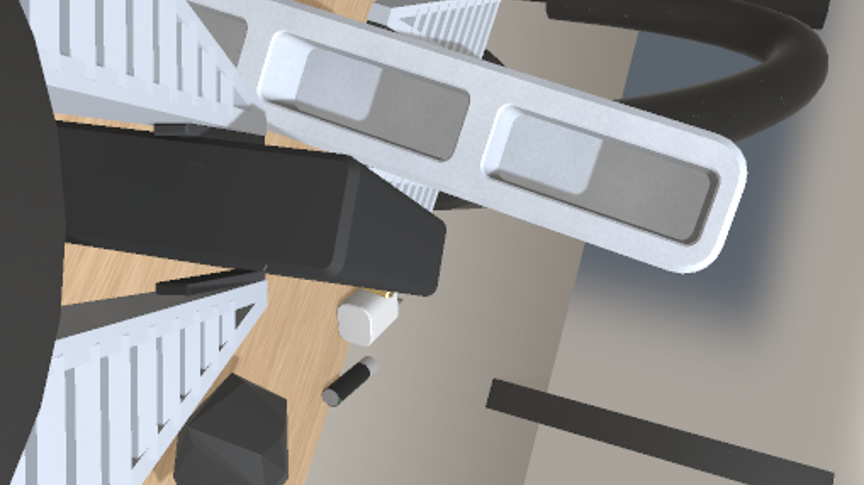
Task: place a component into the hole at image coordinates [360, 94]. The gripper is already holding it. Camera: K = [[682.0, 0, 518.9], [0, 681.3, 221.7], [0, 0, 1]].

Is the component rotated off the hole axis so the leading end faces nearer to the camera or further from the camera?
further

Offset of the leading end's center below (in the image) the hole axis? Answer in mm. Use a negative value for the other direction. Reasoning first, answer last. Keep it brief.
Leading end at [329, 243], hole at [360, 94]
Gap along the axis ≈ 16.8 mm
Pushed straight in, it lands at [361, 239]
Its miss has a component of 143.1 px toward the bottom of the picture
Scale that way ≈ 4.28 px/mm
Offset = 143.1 / 4.28 = 33.4 mm
So: 33.4

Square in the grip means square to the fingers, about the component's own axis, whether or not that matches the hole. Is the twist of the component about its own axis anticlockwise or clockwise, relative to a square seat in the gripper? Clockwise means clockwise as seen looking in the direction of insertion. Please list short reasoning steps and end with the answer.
Across its leading end, its midline runs from [323, 276] to [334, 211]
Square in the fingers, that would run from [326, 276] to [331, 210]
So it's rolled about 7° clockwise
So: clockwise

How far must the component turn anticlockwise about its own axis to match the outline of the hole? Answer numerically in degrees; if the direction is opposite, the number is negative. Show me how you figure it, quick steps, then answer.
Across its leading end, its midline runs from [323, 276] to [334, 211]
Matched to the hole, that would run from [316, 274] to [341, 212]
So it's rolled about 12° anticlockwise
So: -12

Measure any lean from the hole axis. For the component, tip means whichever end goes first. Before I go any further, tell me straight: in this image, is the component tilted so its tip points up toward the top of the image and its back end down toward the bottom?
No

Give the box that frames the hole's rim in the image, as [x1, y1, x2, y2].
[256, 28, 471, 163]

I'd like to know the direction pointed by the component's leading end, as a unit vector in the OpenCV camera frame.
[0.10, 0.15, 0.98]

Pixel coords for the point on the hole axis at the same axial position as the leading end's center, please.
[328, 82]
